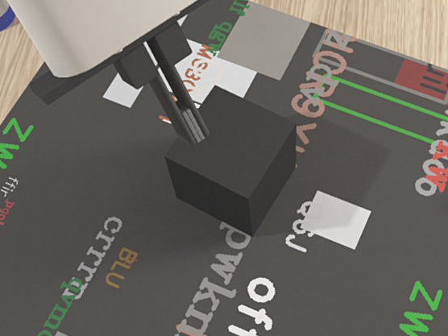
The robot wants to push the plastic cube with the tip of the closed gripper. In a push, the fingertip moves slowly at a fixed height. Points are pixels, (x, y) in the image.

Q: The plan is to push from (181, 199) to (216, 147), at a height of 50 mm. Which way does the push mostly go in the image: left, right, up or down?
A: up

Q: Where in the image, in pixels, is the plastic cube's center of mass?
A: (234, 162)

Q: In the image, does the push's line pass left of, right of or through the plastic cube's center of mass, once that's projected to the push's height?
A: Left of it

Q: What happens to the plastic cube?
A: It slides, and turns clockwise by about 30° (seen from above).
